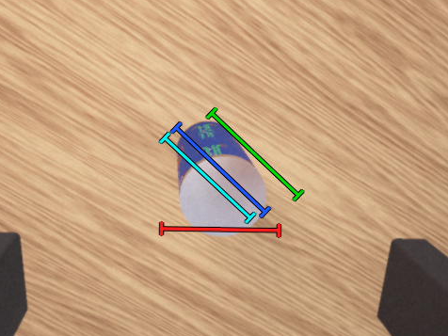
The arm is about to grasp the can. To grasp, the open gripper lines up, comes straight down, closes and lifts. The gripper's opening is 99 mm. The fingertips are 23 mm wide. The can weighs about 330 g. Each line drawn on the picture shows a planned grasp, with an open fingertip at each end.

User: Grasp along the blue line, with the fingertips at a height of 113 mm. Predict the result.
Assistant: It's held firmly, and lifts cleanly.
